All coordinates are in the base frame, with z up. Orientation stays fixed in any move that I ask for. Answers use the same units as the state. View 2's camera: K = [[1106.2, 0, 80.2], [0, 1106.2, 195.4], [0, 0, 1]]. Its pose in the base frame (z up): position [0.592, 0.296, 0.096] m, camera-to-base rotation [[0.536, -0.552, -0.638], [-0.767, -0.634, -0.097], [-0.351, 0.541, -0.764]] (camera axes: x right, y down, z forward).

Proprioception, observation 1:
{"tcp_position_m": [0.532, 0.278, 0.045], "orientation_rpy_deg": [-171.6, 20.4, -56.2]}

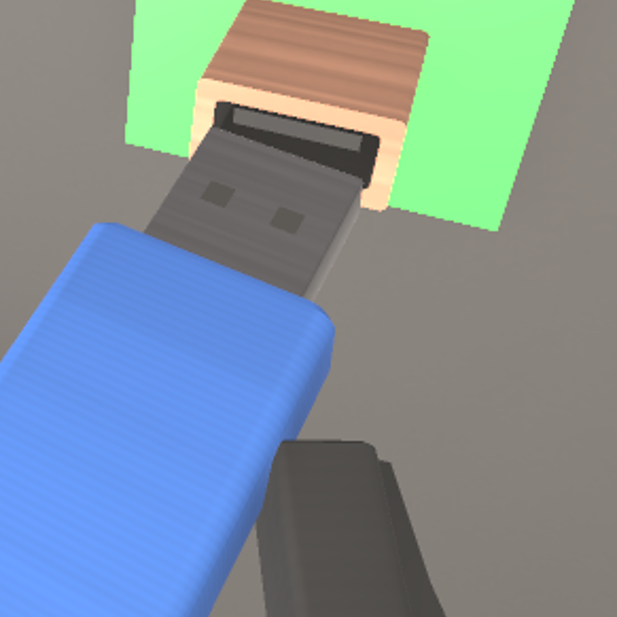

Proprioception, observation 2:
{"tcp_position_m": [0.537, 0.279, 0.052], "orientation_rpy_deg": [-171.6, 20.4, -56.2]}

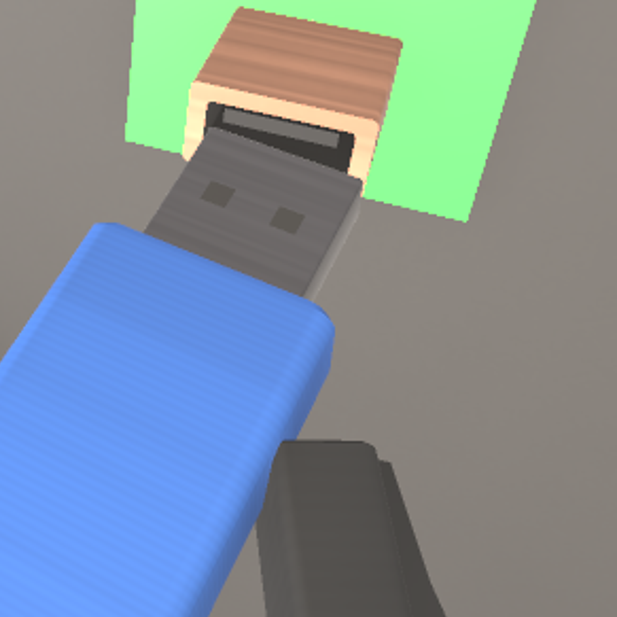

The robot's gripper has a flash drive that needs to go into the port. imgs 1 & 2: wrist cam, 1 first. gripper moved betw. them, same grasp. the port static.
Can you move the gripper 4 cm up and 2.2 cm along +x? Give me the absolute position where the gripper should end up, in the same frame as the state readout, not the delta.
[0.559, 0.279, 0.092]

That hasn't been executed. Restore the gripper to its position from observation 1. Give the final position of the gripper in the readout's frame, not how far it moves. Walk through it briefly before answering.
Now at [0.537, 0.279, 0.052]
Move by [-0.005, -0.001, -0.007]
x: 0.537 - 0.005 = 0.532
y: 0.279 - 0.001 = 0.278
z: 0.052 - 0.007 = 0.045
So: [0.532, 0.278, 0.045]

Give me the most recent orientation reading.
[-171.6, 20.4, -56.2]
